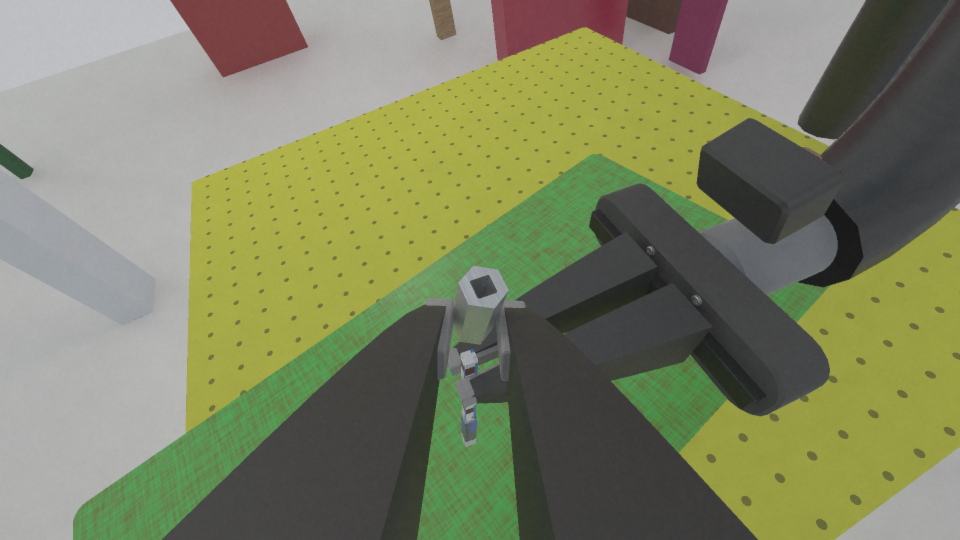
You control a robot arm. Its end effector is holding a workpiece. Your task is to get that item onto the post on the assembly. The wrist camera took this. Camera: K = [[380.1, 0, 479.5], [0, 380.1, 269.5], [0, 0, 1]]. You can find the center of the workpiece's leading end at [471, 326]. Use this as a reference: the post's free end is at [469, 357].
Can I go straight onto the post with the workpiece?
Not yet. Tilt the workpiece's rear end 6° left and 10° away from the camera, pivoting on its leading end. Twist it 3° clockwise, as seen from its rear end. Move the workpiece 1 mm left and 2 mm away from the camera. Then slide it straight on.
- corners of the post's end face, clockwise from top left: [460, 353], [473, 348], [478, 360], [465, 365]
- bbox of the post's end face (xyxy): [460, 348, 478, 365]
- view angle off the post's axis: 27°
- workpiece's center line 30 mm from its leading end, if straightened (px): [472, 277]
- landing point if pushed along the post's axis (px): [471, 362]
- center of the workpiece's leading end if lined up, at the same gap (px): [469, 320]
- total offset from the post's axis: 3 mm
